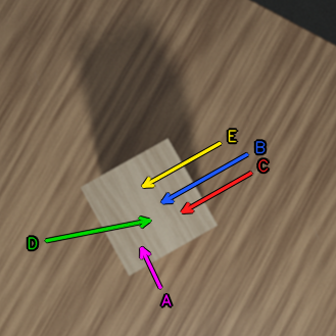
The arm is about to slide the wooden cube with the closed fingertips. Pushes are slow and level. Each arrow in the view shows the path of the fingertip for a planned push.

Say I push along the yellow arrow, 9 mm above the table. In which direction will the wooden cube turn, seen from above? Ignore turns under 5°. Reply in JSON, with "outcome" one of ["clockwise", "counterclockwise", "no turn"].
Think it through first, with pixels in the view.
The push goes from (219, 143) to (143, 186).
In the view, it goes mostly left.
The center of mass is at (152, 207).
The push's line passes above the center of mass.
Pushing left, above the center of mass, turns it counterclockwise.
Answer: {"outcome": "counterclockwise"}
